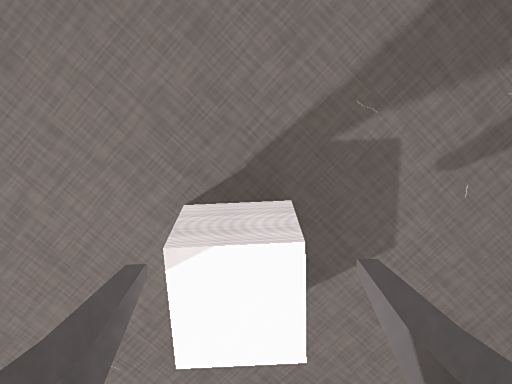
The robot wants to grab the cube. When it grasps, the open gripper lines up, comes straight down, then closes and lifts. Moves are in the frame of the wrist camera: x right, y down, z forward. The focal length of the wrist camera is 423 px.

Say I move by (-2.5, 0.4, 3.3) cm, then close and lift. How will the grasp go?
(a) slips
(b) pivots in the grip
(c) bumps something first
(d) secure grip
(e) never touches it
c

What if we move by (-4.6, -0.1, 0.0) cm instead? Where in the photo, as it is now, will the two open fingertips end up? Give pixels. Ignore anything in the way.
(21, 265) and (231, 260)
